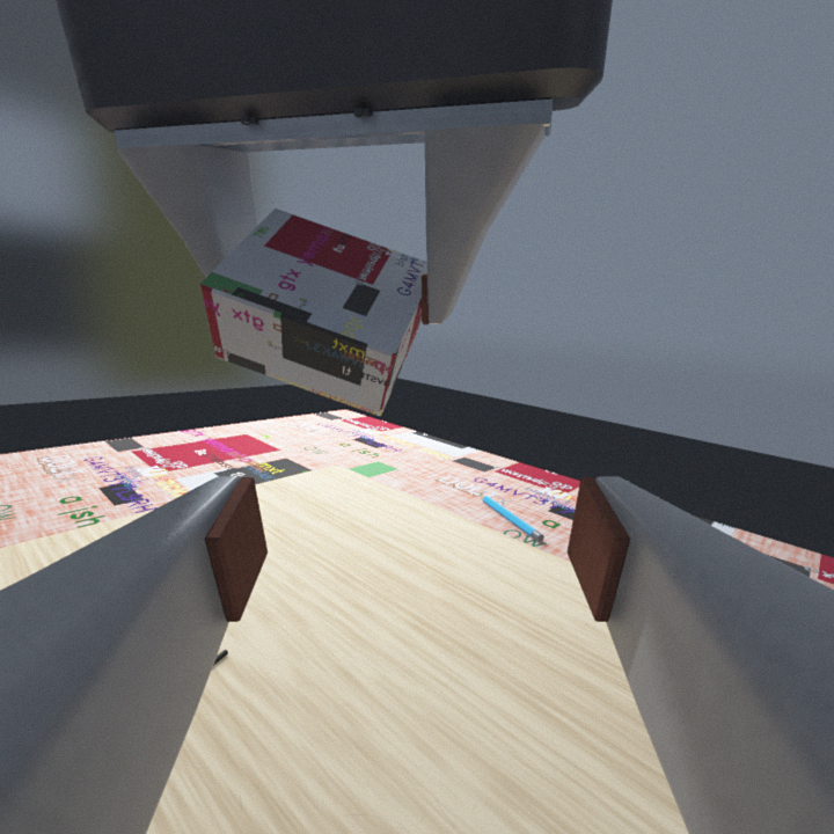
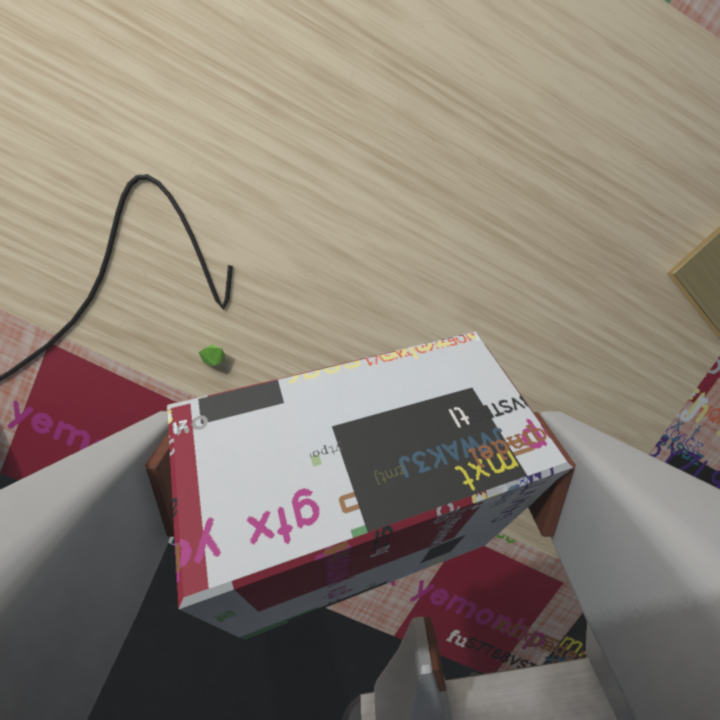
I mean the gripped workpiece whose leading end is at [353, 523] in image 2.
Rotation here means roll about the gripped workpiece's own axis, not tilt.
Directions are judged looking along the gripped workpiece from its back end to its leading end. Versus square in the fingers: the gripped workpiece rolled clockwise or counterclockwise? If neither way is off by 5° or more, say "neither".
counterclockwise

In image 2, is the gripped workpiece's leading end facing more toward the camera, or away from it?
away

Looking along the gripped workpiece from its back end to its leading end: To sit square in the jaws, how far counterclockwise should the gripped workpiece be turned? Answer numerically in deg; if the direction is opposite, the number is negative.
-19.2
